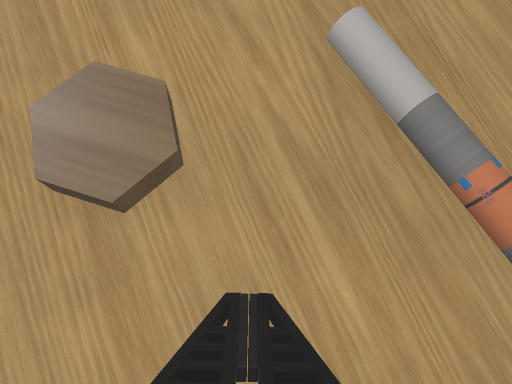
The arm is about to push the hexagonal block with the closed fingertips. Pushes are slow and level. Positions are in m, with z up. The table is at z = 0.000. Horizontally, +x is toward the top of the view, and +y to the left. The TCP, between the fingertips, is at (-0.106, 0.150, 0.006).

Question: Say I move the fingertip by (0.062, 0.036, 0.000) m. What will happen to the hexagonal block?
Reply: It slides, and turns counterclockwise by about 30° (seen from above).

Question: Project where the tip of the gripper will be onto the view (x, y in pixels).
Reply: (144, 110)

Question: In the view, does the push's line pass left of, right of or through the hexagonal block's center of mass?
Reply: Right of it
